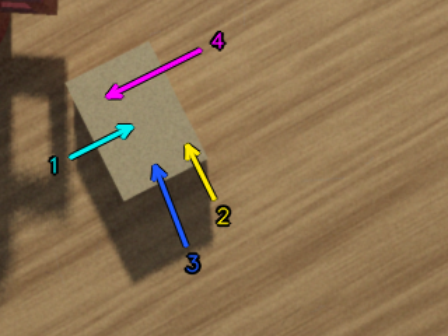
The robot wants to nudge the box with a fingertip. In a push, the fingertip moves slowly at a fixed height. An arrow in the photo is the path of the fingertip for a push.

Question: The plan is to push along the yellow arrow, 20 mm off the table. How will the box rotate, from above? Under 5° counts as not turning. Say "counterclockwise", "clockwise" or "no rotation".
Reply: counterclockwise
